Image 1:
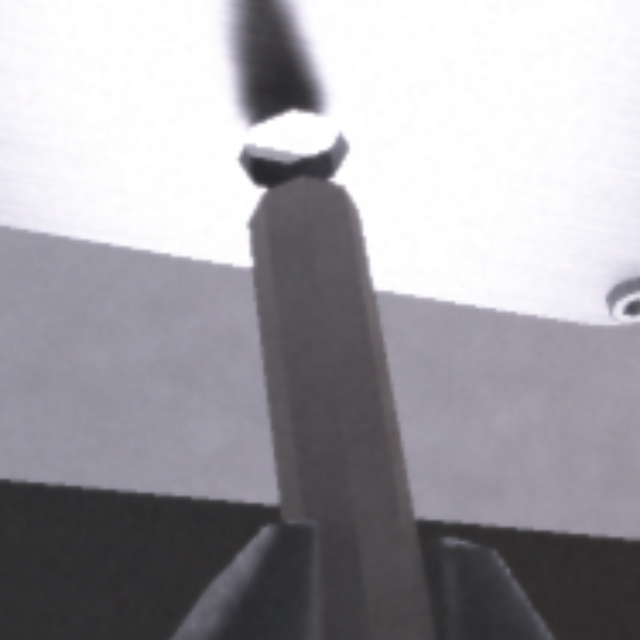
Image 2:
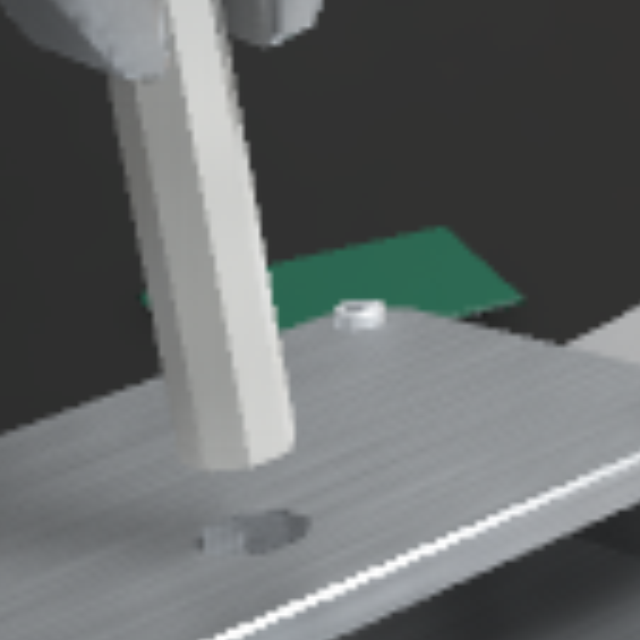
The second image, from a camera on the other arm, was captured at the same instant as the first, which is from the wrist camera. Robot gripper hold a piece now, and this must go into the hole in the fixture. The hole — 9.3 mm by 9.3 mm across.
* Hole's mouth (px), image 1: (293, 154)
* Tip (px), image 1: (303, 216)
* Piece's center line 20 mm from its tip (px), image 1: (331, 409)
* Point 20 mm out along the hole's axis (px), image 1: (320, 336)
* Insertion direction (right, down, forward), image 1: [-0.03, -0.82, 0.57]
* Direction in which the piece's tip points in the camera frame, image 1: [-0.03, -0.82, 0.57]
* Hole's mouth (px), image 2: (252, 533)
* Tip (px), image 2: (238, 449)
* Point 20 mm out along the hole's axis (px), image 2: (210, 296)
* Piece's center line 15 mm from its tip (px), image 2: (205, 269)
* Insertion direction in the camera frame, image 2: [0.13, 0.91, 0.39]
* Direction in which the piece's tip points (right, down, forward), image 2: [0.14, 0.91, 0.39]
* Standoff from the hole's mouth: 0.72 cm
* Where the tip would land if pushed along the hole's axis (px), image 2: (252, 533)
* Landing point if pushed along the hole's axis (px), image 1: (294, 154)
